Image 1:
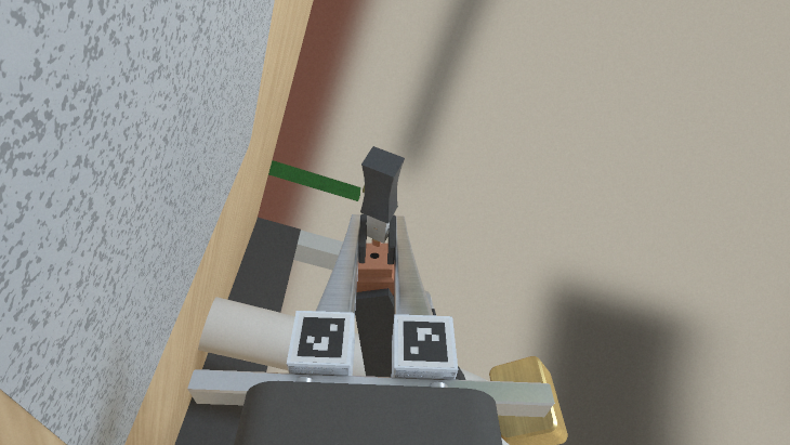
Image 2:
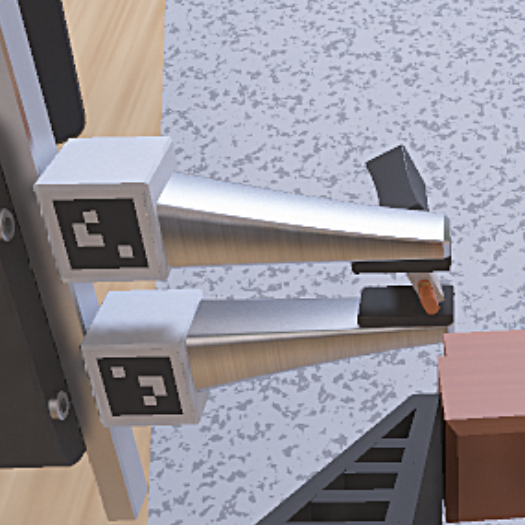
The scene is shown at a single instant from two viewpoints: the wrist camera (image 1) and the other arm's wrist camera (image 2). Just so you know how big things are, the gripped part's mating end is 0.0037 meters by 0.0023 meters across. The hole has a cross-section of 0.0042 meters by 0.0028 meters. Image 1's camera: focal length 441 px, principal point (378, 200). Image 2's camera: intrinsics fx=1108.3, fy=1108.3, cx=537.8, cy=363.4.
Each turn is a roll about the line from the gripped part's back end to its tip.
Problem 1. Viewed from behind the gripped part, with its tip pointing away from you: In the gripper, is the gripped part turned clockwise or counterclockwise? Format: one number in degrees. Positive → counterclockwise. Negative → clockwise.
-23

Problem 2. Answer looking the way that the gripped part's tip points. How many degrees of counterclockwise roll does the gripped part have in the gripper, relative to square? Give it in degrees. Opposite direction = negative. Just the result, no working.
-23

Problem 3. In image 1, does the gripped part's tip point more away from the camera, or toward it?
Away
